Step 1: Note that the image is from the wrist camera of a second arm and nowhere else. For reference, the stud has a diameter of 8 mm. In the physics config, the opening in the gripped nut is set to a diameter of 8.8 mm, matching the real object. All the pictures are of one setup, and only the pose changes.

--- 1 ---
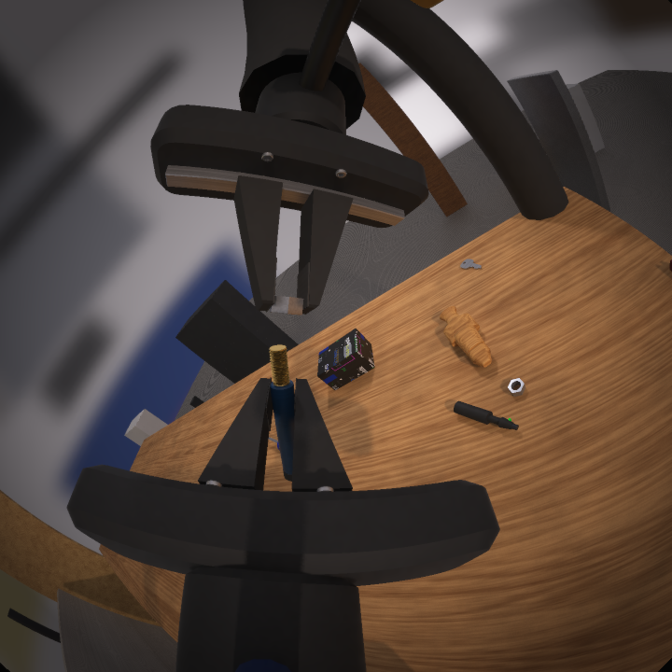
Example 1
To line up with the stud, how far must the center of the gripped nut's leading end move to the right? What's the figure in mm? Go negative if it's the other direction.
-5
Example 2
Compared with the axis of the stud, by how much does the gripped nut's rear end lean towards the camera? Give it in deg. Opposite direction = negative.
-11
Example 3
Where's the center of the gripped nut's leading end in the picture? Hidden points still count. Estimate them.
(285, 313)
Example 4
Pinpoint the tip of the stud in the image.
(277, 347)

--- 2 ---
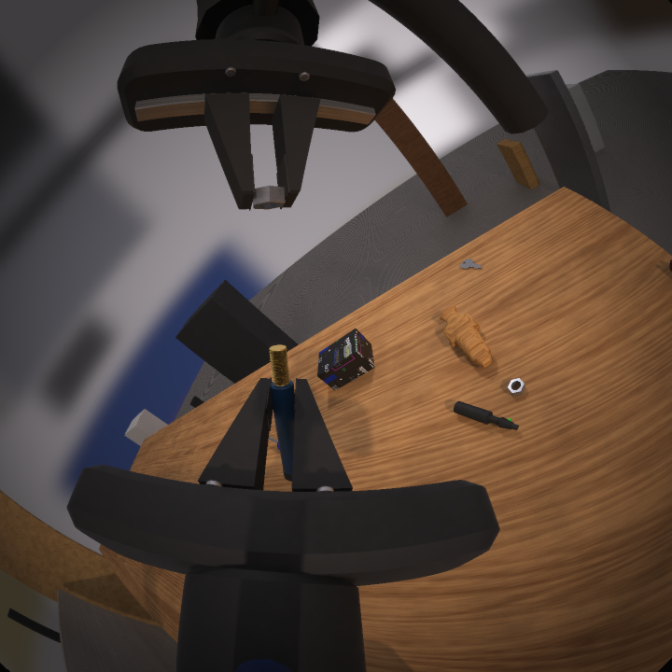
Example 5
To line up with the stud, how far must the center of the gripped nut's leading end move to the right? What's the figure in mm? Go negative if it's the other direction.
0
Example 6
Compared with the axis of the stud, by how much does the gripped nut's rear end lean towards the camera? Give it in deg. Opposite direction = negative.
-4
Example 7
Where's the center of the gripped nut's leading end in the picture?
(268, 205)
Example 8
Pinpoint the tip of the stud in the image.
(277, 347)

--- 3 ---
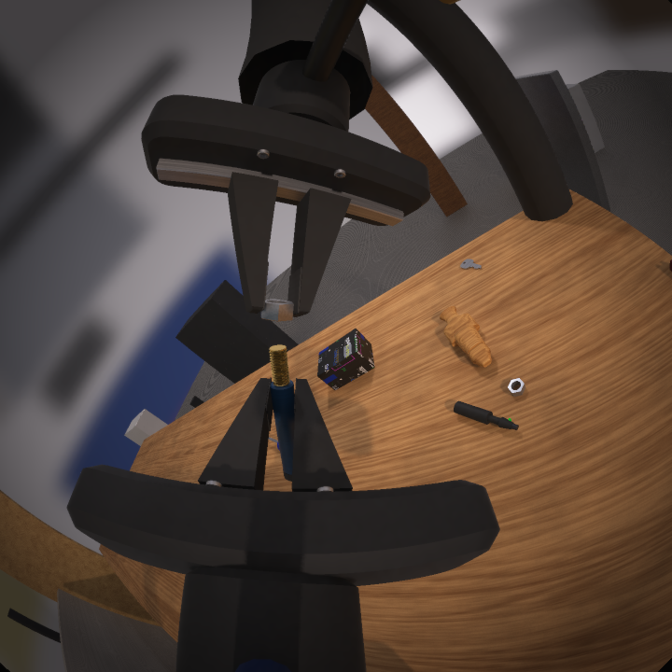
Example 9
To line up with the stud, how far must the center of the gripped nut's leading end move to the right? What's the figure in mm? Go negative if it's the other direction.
0
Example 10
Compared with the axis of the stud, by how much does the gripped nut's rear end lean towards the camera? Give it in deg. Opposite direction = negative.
-1
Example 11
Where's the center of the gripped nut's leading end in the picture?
(276, 317)
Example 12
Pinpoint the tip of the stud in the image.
(277, 347)

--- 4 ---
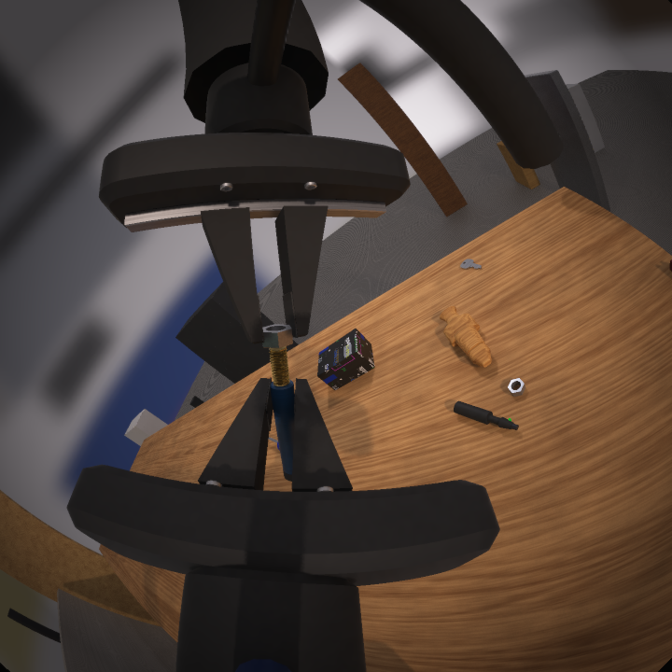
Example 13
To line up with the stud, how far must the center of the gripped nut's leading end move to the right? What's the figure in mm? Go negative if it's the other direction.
0
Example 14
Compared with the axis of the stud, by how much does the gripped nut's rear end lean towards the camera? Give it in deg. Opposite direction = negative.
0
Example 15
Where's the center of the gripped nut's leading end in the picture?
(277, 343)
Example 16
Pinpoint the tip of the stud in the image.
(277, 347)

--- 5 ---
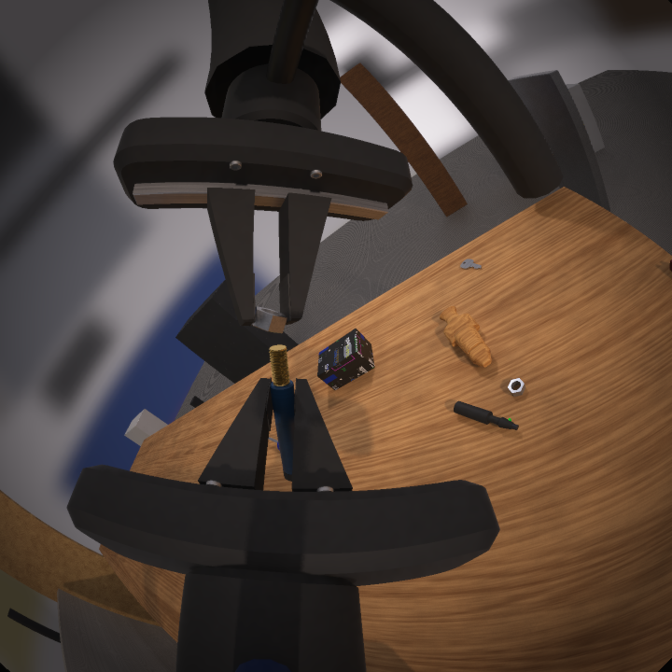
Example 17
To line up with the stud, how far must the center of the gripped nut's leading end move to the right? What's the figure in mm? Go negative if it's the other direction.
4
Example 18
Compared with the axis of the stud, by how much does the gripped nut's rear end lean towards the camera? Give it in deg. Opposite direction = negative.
-2
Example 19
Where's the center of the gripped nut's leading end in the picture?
(266, 327)
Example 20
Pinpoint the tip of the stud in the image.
(277, 347)

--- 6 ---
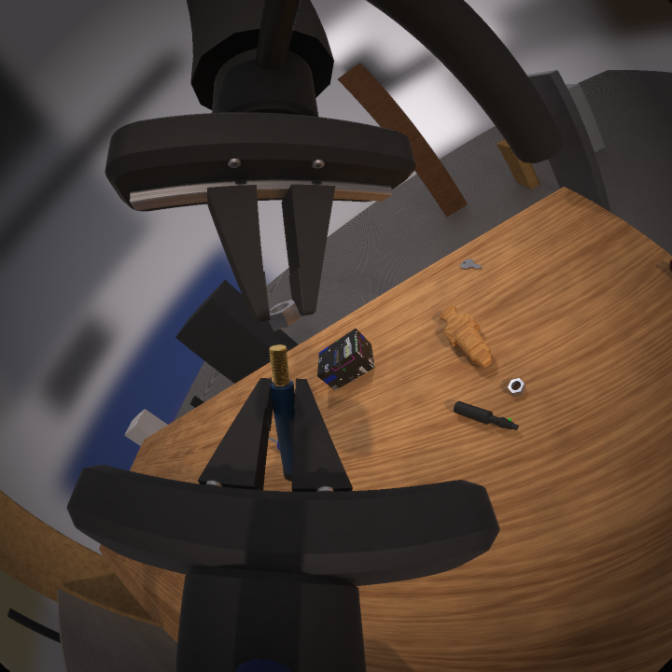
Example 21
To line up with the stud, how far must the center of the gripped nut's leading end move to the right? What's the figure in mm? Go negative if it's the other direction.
-5
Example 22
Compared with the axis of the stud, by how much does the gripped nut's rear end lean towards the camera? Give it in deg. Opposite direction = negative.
5
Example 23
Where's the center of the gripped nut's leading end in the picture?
(286, 321)
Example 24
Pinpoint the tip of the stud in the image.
(277, 347)

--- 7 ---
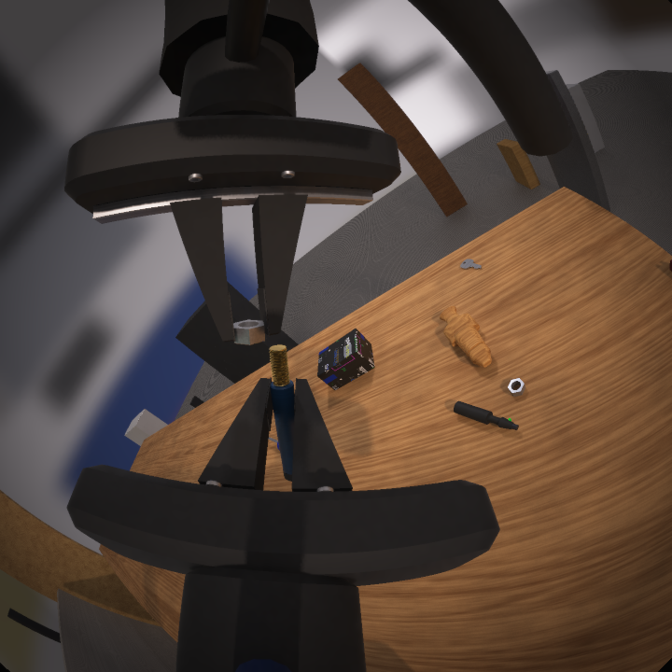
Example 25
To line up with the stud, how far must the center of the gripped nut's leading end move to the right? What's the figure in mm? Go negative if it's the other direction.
12
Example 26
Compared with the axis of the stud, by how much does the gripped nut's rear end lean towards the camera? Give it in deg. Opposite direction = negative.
2
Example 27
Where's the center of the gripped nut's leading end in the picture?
(249, 339)
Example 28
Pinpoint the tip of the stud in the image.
(277, 347)

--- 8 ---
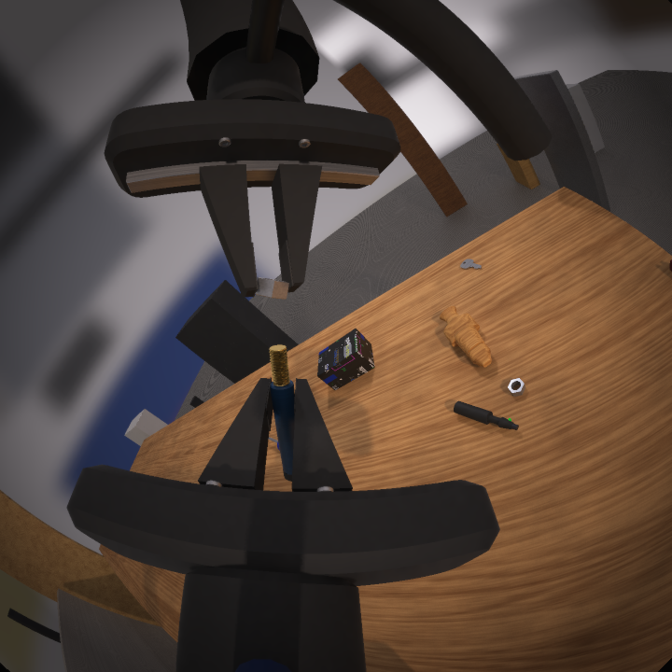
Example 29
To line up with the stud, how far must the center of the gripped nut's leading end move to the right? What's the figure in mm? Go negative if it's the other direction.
1
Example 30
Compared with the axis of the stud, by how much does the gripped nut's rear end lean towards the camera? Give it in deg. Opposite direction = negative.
-2
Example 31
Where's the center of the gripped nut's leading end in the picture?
(270, 296)
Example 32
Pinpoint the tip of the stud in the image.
(277, 347)
